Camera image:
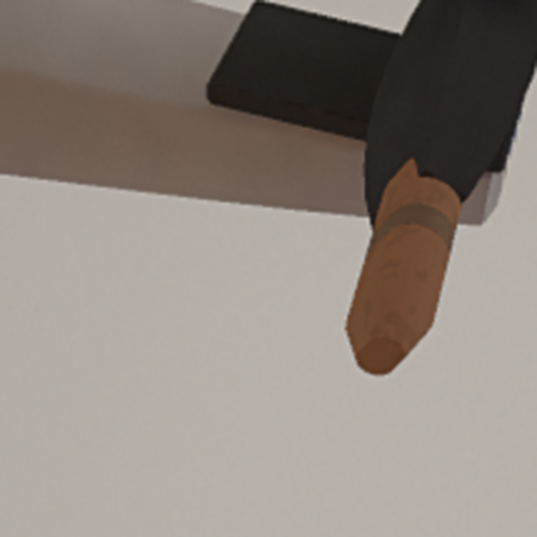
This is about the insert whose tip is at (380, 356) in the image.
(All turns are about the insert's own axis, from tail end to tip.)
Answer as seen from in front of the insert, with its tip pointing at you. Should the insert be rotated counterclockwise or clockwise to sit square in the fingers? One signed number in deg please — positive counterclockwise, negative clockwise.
27
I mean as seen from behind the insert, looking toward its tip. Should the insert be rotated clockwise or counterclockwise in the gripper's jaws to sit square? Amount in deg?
27° clockwise
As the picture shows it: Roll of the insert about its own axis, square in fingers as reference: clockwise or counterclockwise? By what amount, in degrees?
27° clockwise
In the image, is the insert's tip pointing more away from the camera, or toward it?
toward
